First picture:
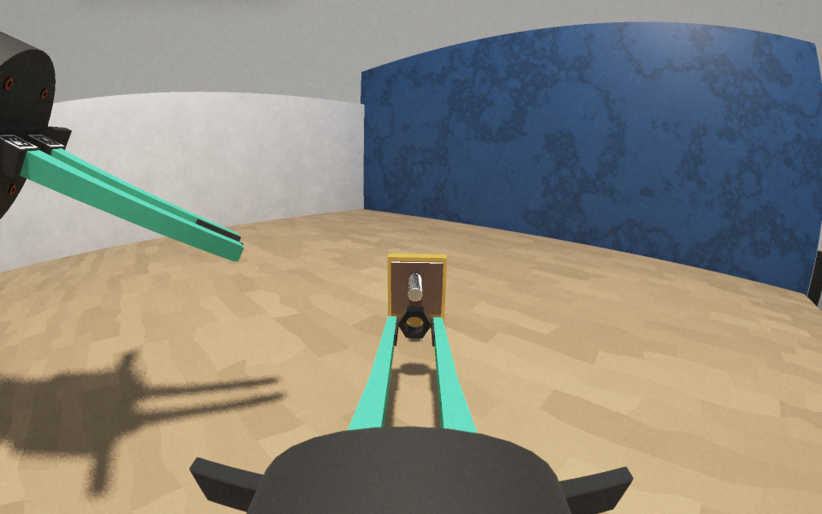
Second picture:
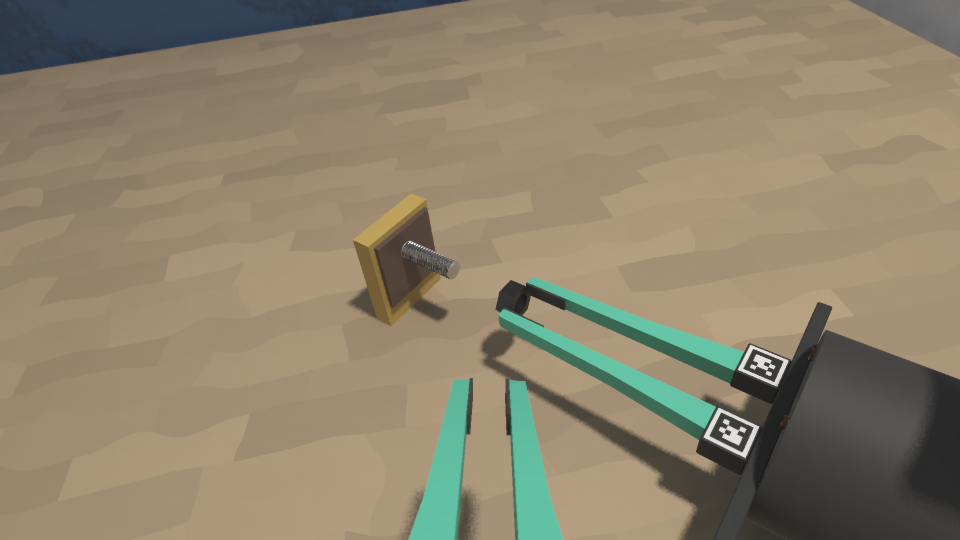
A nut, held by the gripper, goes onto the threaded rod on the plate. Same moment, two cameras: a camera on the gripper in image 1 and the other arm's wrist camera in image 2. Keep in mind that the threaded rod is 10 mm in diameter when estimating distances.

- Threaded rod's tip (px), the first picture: (415, 295)
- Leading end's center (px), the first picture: (415, 319)
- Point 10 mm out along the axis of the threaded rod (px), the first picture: (414, 301)
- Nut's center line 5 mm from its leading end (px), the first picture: (414, 322)
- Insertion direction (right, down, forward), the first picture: [0.02, -0.26, 0.97]
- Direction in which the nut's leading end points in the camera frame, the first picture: [0.04, -0.21, 0.98]
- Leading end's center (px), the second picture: (506, 297)
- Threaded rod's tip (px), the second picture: (454, 270)
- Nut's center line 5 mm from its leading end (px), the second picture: (514, 301)
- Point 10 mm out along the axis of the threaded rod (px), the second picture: (470, 278)
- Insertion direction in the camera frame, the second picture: [-0.80, -0.36, 0.47]
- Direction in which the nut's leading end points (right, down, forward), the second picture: [-0.79, -0.34, 0.52]
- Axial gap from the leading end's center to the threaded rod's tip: 31.3 mm
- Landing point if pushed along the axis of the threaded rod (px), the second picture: (455, 274)
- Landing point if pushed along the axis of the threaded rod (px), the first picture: (415, 298)
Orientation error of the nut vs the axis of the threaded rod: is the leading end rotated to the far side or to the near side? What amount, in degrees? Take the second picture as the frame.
Far side, 3 deg
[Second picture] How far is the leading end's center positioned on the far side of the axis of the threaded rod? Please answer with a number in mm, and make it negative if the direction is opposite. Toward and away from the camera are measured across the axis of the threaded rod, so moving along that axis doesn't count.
+2.2
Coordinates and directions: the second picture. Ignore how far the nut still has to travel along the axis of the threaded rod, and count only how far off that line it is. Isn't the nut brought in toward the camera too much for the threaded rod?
No
